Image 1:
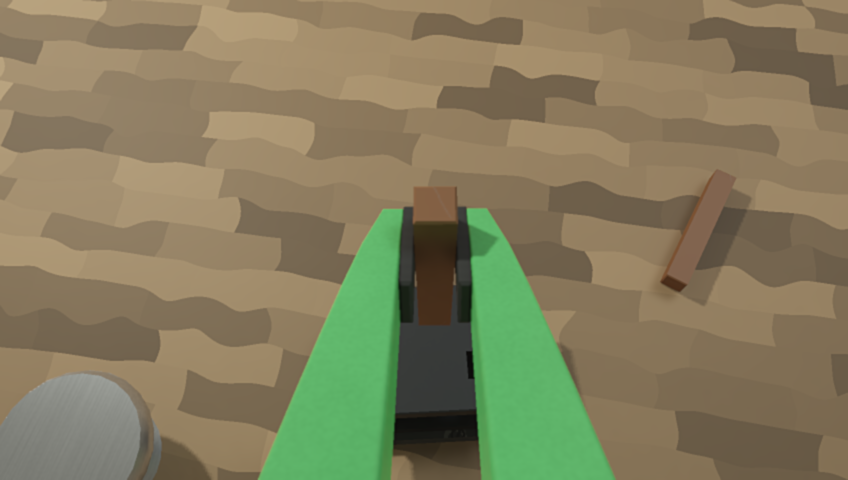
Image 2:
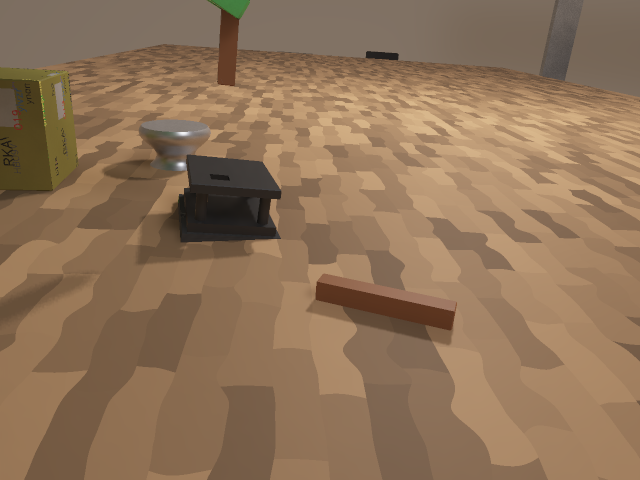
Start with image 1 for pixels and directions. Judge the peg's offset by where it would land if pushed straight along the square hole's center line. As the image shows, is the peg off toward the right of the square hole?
No
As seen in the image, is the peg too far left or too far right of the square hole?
Too far left
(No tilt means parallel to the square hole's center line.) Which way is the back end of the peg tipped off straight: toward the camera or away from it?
The back end is tipped toward the camera.
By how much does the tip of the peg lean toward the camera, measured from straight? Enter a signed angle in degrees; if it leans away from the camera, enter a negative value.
-2.0°
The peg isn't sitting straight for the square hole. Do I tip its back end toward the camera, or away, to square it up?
Away
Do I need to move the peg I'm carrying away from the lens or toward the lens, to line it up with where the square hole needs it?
I need to move it away from the lens.
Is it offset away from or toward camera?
Toward
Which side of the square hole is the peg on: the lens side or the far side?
the lens side
